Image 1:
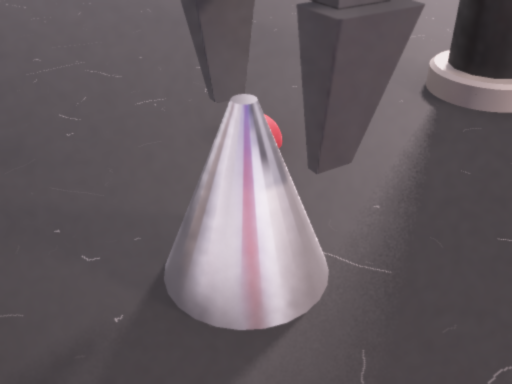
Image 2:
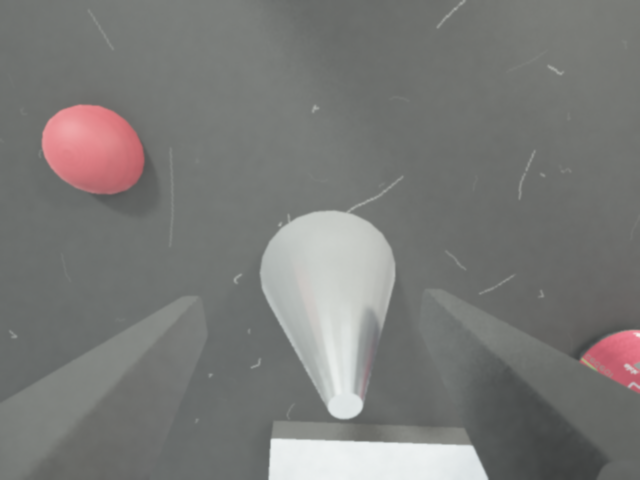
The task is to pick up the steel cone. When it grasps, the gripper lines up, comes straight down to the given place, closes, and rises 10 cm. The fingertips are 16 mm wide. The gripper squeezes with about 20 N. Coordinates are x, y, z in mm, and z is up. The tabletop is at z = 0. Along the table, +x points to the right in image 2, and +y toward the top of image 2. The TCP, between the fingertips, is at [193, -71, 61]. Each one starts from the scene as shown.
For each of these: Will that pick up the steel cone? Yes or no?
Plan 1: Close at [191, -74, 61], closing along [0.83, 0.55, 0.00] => No
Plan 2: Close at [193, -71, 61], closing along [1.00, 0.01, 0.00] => No
